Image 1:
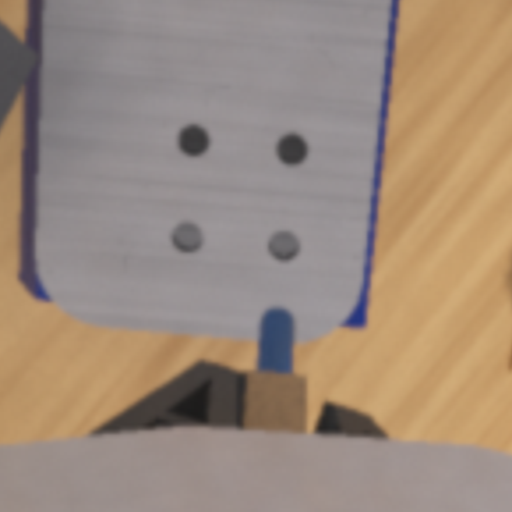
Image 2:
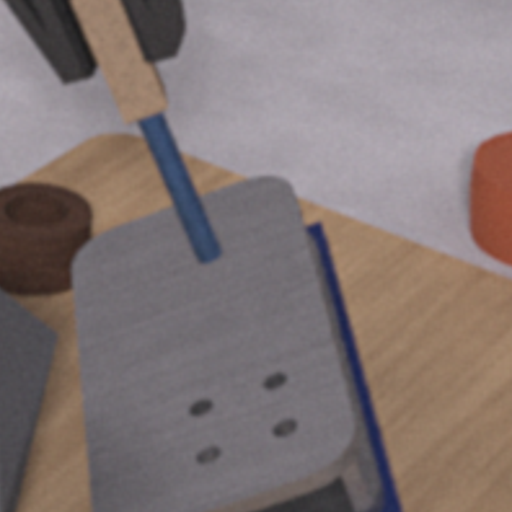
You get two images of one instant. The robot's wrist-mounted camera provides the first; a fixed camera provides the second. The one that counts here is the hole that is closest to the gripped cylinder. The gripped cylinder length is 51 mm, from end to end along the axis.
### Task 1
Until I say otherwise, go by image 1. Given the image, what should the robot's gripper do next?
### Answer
It's lined up and straight, so guide it straight in.
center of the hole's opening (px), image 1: (284, 245)
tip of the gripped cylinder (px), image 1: (277, 323)
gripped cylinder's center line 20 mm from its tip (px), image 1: (273, 376)
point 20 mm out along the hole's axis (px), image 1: (280, 285)
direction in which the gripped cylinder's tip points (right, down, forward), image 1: [-0.01, -0.36, 0.93]
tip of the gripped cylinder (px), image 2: (209, 255)
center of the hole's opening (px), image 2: (285, 428)
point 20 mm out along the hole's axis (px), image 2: (245, 336)
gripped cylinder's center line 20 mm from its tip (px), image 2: (165, 152)
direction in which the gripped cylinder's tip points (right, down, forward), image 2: [0.33, 0.77, 0.55]
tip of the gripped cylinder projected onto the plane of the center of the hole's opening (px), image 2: (284, 427)
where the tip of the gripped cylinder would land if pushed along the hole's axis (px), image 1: (283, 245)
